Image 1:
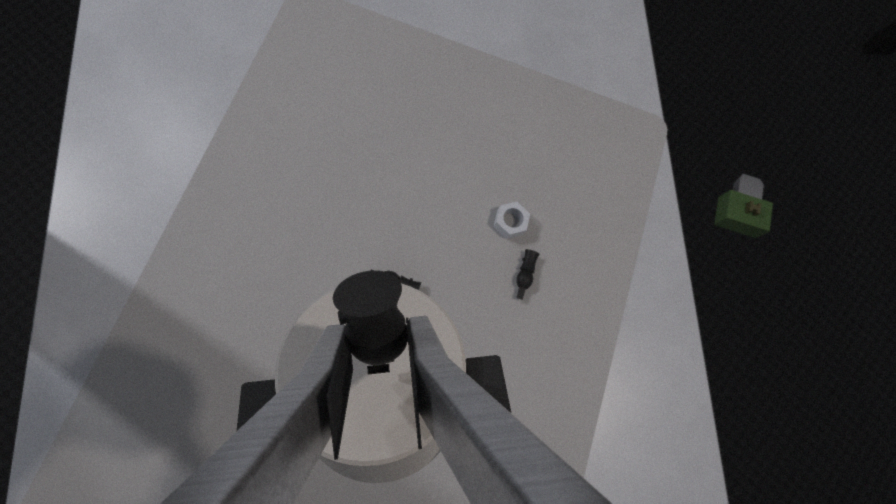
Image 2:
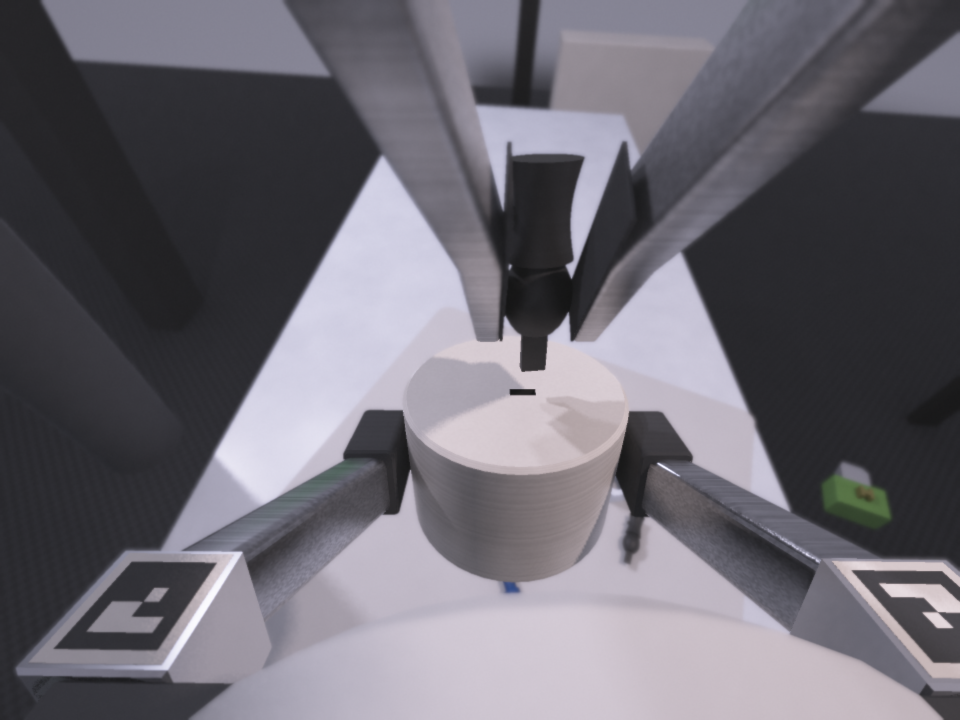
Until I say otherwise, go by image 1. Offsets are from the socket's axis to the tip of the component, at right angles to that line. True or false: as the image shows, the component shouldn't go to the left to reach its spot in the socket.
False

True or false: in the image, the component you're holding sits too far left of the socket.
False

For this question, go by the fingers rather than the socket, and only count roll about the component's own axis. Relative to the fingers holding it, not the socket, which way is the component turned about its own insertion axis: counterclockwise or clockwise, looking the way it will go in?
Counterclockwise

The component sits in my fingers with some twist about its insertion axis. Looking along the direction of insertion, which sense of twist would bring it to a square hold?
Clockwise

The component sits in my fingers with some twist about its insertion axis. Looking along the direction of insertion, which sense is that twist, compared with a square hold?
Counterclockwise

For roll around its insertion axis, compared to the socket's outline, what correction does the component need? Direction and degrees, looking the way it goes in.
Clockwise 8°

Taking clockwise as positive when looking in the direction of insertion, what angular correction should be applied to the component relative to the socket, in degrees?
8°

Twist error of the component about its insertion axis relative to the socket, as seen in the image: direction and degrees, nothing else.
counterclockwise 8°
